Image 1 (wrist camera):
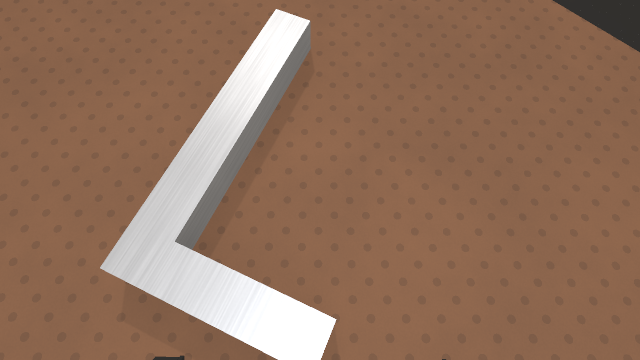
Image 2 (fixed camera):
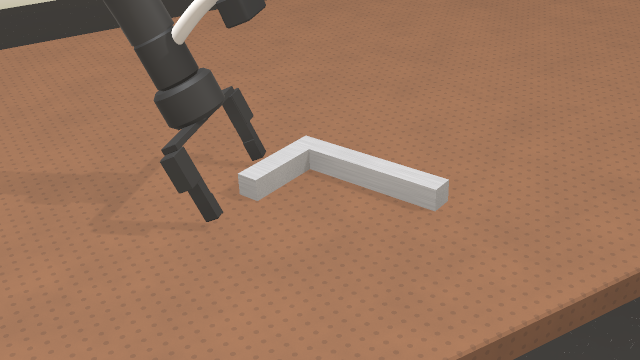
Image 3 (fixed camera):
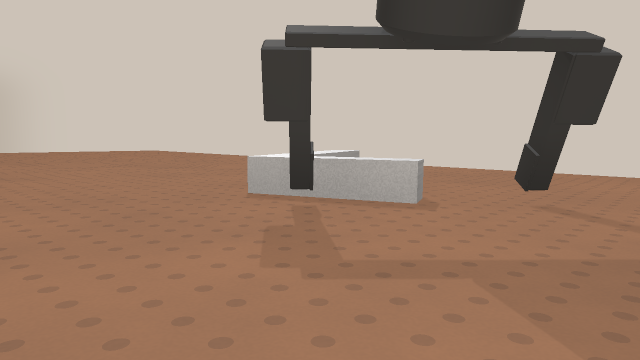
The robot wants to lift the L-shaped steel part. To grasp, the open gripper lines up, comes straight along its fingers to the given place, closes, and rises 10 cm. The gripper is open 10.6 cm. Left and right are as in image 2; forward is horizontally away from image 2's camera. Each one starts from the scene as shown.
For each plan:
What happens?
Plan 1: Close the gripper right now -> It slips out as the fingers close.
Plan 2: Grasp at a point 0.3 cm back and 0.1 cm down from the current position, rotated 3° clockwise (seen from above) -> It slips out as the fingers close.
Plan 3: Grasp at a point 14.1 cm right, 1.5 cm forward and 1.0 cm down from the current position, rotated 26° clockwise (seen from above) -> A finger hits the table on the way in.
